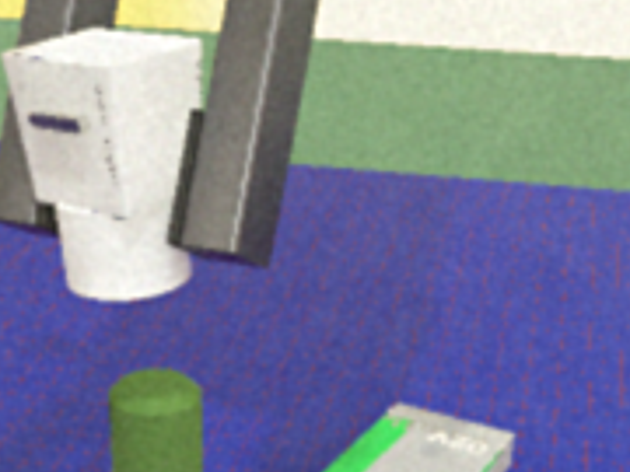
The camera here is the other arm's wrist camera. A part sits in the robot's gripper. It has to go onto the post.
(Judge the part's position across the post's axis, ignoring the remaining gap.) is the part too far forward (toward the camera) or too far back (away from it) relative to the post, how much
too far forward, 4.6 mm

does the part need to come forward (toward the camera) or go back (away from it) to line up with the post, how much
back, 4.6 mm

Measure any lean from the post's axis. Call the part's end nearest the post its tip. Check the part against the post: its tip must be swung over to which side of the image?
Left

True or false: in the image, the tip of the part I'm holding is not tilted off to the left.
True

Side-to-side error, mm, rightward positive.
-3.9 mm

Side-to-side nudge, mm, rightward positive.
3.9 mm
